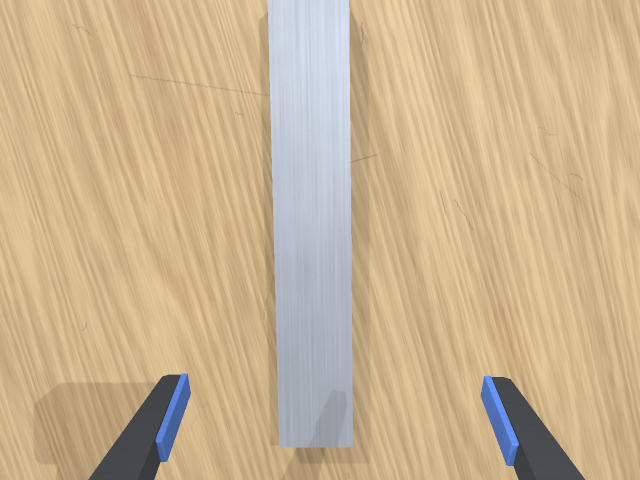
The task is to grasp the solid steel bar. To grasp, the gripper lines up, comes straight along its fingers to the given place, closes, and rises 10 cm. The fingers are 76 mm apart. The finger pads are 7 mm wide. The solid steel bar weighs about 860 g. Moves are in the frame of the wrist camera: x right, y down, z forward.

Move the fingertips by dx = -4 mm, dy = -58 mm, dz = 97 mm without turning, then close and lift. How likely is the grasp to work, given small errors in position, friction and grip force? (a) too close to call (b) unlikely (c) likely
a
